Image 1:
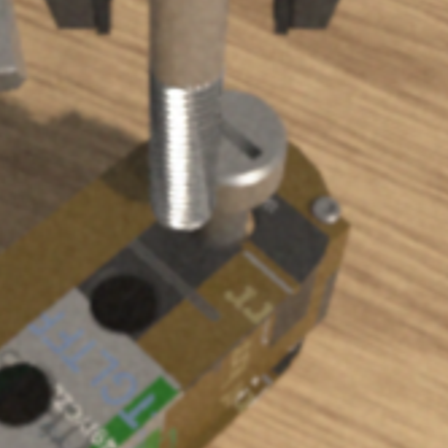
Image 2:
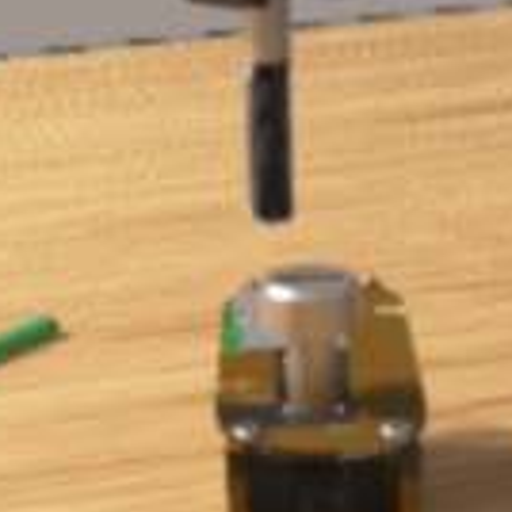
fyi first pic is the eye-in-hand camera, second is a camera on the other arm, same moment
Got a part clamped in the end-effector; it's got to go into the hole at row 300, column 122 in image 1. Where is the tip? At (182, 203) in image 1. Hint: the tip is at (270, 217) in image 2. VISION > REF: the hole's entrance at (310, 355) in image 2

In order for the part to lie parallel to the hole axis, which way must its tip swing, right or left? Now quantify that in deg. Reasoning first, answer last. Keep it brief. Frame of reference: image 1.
Tip at (182, 203)
30 mm back along its center line: (187, 34)
If it were straight, that would be at (190, 38)
The difference has a component of 2.3 px left
At about 10.21 px/mm, that's 2.3 / 10.21 = 0.2 mm
Its back end leans asin(0.2 / 30) = 0° that way
Final answer: 0°

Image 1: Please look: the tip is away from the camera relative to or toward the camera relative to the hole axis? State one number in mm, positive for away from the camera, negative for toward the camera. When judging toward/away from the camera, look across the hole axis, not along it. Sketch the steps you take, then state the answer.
Image 1: tip at (182, 203), hole at (122, 300)
Image 2: tip at (270, 217), hole at (310, 355)
Let g be the gap along the axis, d the offset away from image 1's camera, and s the offset to the right in image 1
s ≈ 7.6 mm
In image 1 it looks 11.3 mm out along the axis: 0.47 g + 0.88 d - 0.04 s = 11.3
In image 2 it looks 21.9 mm out along the axis: 0.93 g - 0.26 d - 0.27 s = 21.9
Solving: g = 25.6 mm, d = -0.5 mm
Final answer: -0.5
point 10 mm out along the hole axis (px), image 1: (121, 264)
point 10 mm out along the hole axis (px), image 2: (308, 298)
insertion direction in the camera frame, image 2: [0.07, 0.97, 0.24]
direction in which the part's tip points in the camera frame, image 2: [0.05, 0.97, 0.25]
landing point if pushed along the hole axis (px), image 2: (276, 367)
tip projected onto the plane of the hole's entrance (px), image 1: (177, 304)

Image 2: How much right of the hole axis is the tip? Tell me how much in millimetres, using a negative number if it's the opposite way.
-5.8

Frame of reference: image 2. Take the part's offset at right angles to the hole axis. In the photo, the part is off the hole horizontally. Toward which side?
The left side

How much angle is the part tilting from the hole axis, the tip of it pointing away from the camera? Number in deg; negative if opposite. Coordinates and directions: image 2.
0
